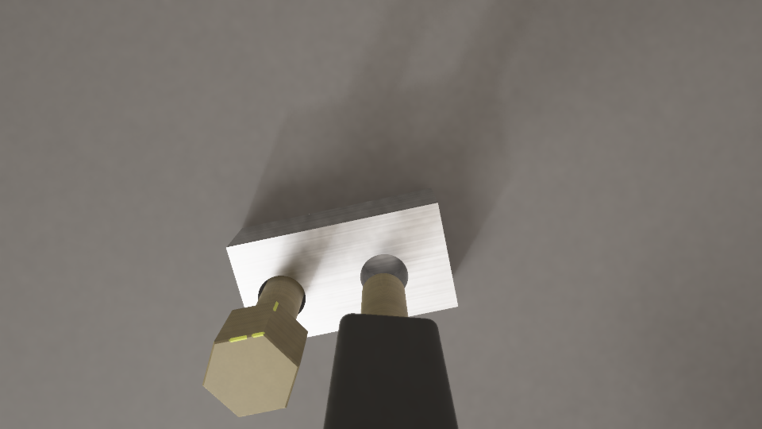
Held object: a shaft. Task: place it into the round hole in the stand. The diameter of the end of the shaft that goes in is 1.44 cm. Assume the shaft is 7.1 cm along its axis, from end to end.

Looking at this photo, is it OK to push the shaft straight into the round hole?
Yes. It's lined up and straight, so slide it straight in.
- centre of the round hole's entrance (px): (384,276)
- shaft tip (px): (383,293)
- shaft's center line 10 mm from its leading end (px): (384,306)
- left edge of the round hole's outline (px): (360,277)
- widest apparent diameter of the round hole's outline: 48 px
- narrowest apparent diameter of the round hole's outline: 45 px
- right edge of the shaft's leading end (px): (405,292)
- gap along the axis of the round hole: 12.4 mm
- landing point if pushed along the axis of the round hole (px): (383,278)
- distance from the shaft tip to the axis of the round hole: 0.9 mm
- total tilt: 0°
